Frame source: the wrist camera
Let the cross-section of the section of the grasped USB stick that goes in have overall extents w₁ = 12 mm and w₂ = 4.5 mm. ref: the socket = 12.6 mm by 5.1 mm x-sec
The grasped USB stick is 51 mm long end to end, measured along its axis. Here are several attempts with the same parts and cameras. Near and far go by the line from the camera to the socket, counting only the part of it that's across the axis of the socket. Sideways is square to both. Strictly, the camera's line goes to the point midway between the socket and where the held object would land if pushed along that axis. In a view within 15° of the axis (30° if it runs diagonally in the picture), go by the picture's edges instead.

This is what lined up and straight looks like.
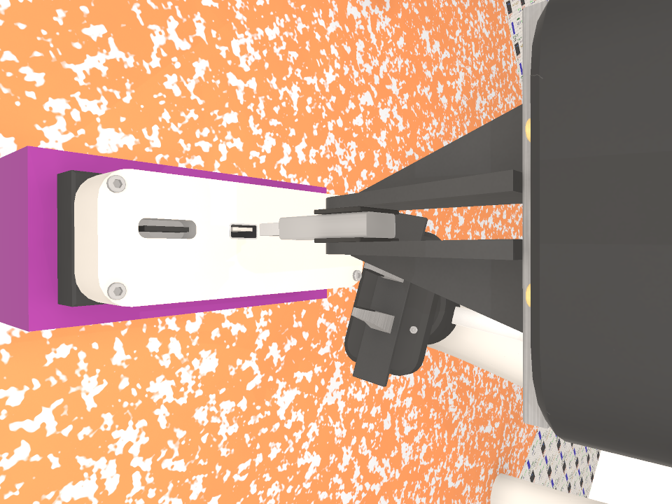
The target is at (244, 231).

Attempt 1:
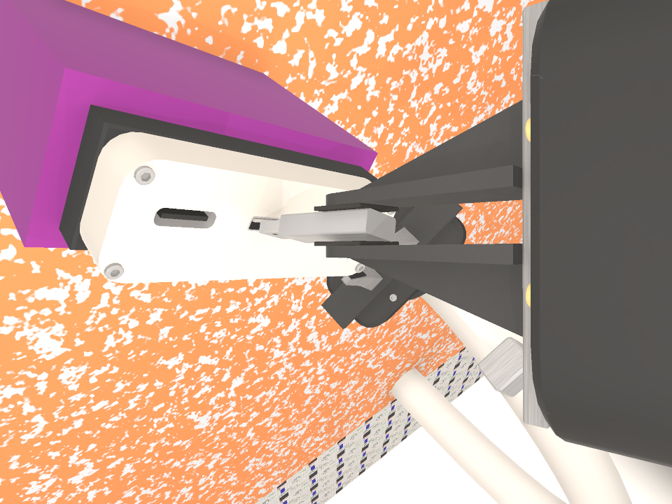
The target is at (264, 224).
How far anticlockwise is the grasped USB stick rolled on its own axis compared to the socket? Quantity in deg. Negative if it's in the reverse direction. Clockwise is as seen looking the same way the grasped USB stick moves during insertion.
-10
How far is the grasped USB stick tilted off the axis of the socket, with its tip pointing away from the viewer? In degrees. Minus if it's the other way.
+19
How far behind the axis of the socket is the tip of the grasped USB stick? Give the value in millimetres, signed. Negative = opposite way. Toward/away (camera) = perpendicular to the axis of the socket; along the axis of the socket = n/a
+1

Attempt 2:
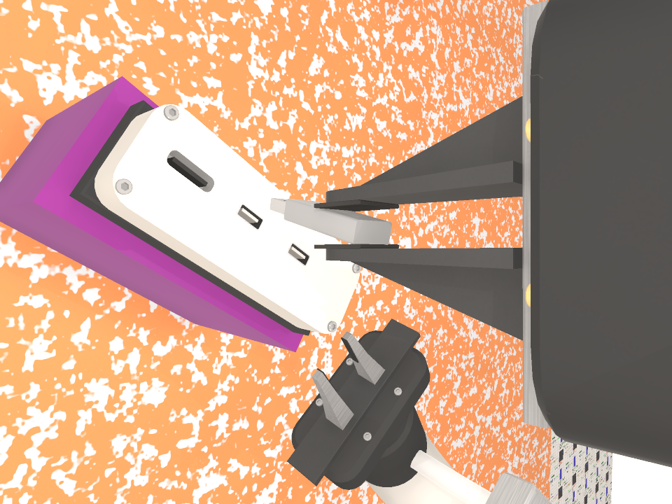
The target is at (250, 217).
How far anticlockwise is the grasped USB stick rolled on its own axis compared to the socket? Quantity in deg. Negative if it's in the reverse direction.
+30
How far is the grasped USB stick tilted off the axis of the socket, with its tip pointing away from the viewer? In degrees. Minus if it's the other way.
+6
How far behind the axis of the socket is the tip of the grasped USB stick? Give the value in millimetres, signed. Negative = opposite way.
-6

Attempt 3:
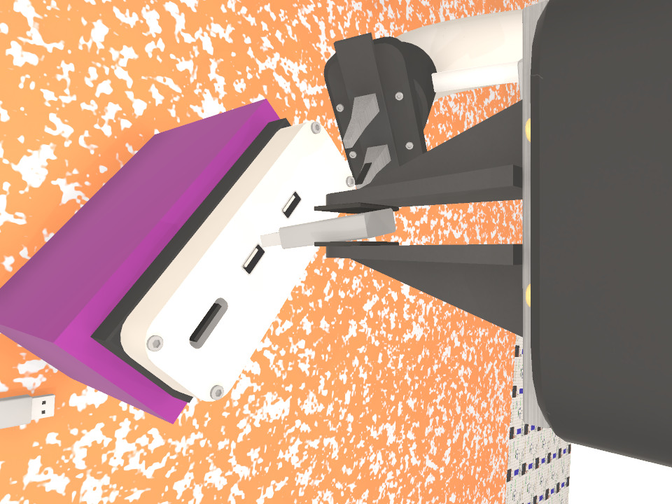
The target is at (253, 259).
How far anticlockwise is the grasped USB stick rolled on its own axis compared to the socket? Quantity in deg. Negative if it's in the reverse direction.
-39
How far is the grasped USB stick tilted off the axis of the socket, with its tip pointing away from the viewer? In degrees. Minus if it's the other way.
+1
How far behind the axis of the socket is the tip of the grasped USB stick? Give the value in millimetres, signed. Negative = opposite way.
-8

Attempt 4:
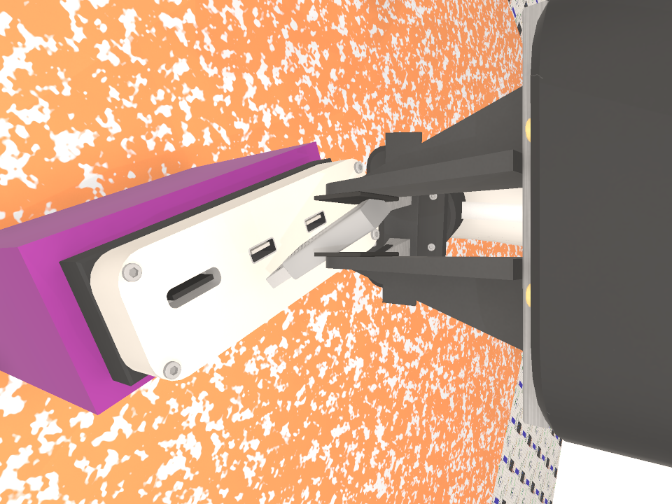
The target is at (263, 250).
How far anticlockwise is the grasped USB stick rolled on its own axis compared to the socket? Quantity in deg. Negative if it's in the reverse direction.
+8
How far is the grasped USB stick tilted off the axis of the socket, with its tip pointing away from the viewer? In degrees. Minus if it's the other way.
+2

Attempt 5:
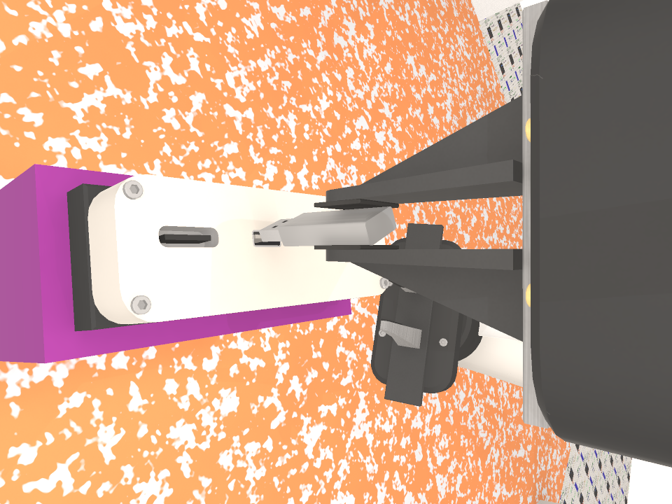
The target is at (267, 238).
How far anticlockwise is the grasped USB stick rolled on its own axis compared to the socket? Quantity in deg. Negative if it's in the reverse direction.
+24
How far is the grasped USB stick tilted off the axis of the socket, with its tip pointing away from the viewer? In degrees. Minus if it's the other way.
+2
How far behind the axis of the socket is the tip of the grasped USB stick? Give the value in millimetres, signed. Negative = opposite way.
+2

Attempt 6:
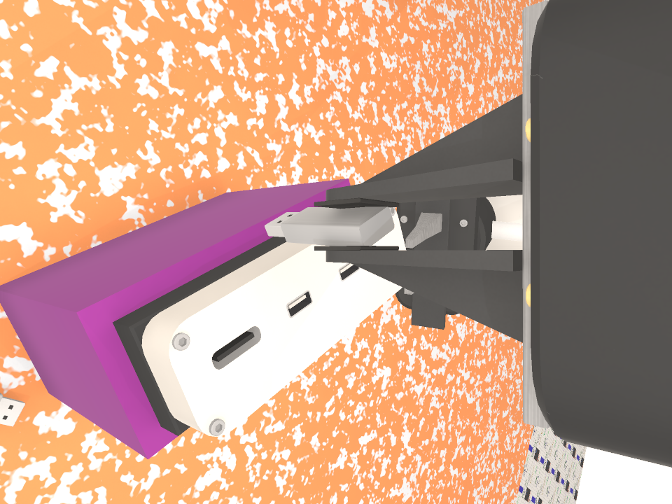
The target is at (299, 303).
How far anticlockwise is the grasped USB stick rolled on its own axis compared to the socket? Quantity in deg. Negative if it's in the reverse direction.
+5
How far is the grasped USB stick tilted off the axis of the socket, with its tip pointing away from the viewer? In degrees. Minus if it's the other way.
+4
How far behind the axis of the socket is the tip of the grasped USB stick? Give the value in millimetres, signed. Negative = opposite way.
-14
